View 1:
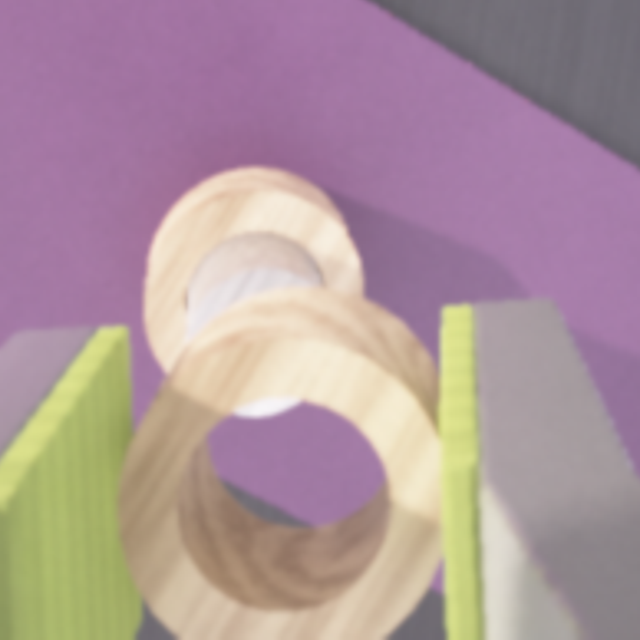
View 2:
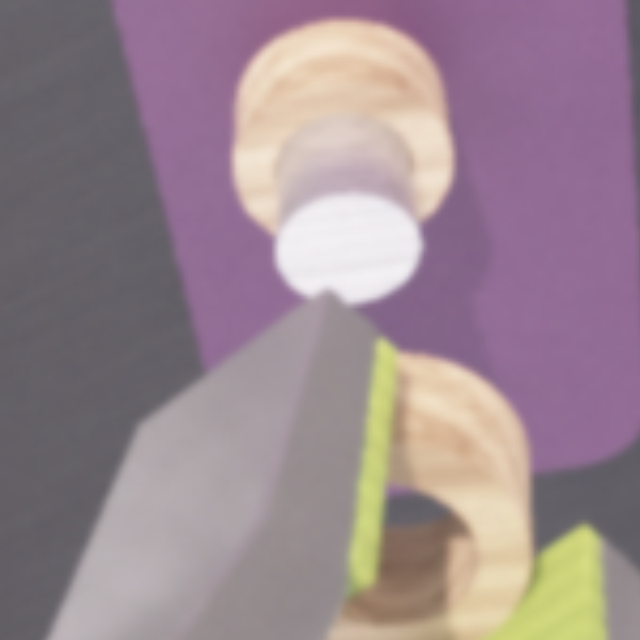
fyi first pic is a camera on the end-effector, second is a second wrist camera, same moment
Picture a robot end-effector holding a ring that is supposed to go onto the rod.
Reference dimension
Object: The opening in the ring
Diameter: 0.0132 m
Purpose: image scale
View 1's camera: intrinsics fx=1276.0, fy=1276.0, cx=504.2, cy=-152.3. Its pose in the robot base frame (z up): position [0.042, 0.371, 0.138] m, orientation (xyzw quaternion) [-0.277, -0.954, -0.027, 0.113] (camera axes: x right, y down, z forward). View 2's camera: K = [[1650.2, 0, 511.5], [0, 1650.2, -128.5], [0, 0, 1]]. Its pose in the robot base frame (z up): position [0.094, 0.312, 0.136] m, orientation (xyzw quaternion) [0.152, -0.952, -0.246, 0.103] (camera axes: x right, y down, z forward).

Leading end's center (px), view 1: [303, 432]
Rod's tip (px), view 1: [261, 342]
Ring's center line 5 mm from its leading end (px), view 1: [294, 467]
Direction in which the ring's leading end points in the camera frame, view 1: [-0.04, 0.01, 1.00]
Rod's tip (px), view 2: [348, 249]
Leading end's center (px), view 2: [396, 460]
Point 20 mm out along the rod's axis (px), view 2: [358, 426]
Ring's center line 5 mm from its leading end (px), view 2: [392, 507]
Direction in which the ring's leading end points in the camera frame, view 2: [0.00, -0.37, 0.93]
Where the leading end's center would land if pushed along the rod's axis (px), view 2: [380, 248]
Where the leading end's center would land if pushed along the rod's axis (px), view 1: [282, 316]

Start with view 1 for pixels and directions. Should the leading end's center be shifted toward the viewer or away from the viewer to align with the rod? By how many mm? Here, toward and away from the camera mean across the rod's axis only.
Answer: 1.8 mm away

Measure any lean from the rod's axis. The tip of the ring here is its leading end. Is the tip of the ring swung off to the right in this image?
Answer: Yes.

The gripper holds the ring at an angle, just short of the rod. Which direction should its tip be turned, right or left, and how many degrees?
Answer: Left, 11 degrees
